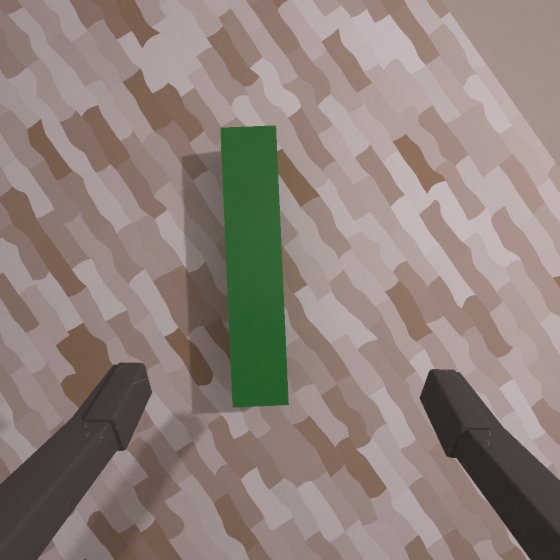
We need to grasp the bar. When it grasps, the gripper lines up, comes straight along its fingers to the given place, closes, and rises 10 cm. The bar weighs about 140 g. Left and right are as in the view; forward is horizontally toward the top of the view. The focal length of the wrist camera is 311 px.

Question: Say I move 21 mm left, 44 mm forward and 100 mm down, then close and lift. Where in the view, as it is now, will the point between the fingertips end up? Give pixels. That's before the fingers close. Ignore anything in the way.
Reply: (251, 264)

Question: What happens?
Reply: It's held firmly, and lifts cleanly.
